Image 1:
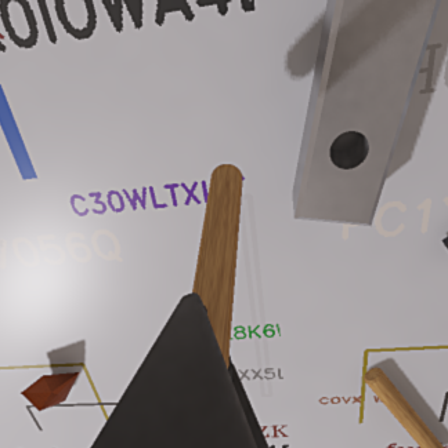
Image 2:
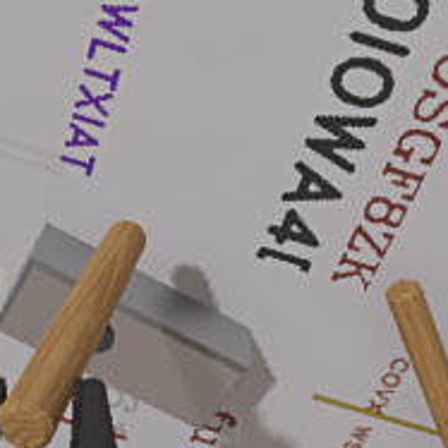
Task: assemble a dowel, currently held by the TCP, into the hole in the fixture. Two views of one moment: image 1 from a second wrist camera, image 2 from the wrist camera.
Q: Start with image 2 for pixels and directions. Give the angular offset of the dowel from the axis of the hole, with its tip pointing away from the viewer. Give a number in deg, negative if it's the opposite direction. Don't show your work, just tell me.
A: 1
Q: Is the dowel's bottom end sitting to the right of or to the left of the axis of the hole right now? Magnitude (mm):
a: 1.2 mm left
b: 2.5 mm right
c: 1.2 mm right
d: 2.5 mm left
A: b
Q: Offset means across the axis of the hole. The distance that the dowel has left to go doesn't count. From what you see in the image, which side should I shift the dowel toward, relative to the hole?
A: The left
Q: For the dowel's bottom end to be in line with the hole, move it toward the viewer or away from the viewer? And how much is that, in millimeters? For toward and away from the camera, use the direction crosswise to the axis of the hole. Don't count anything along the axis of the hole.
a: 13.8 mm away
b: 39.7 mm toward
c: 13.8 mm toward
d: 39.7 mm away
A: d
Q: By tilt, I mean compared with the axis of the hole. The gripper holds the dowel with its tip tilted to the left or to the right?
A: The tip is tilted to the right.
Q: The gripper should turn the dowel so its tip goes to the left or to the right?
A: So the tip goes to the left.
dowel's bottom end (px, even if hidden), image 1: [227, 176]
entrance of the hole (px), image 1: [349, 150]
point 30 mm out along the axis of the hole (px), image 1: [362, 189]
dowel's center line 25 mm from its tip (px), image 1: [221, 221]
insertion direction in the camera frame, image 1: [0.09, -0.65, 0.75]
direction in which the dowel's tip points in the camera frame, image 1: [0.08, -0.74, 0.67]
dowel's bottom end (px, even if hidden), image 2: [127, 236]
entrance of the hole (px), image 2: [94, 336]
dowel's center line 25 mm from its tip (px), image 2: [104, 280]
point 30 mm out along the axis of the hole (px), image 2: [78, 399]
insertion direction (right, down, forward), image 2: [0.11, -0.49, 0.86]
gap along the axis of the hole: 10.3 mm
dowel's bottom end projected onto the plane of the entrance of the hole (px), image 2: [131, 219]
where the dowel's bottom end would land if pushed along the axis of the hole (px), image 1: [229, 164]
